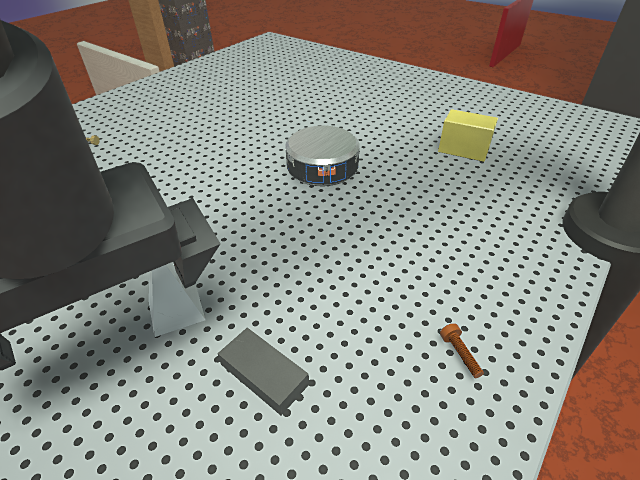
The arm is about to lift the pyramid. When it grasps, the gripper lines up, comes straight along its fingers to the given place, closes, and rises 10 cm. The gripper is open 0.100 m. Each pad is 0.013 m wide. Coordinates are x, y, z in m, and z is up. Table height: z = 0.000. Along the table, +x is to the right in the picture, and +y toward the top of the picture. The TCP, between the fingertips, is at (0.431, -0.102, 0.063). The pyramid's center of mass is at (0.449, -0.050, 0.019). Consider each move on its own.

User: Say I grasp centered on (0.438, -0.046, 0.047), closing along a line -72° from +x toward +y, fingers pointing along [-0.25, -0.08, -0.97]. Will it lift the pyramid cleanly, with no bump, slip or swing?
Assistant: Yes.

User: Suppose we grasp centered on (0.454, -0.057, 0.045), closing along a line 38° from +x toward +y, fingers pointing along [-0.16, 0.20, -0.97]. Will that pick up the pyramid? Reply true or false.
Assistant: true

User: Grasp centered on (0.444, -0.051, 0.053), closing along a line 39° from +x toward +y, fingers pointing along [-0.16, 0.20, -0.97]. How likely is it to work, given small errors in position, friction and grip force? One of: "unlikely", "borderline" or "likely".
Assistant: likely

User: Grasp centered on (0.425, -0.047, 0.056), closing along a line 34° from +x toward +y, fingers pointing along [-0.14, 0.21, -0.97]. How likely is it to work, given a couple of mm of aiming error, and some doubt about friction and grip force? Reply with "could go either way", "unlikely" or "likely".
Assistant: unlikely

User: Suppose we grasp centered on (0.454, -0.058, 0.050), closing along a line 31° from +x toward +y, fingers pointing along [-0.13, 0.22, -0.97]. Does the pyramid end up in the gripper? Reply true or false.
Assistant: true

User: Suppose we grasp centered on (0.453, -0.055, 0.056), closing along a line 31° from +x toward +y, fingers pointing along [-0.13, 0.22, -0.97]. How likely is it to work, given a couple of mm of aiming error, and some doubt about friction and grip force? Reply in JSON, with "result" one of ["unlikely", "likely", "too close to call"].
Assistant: {"result": "likely"}
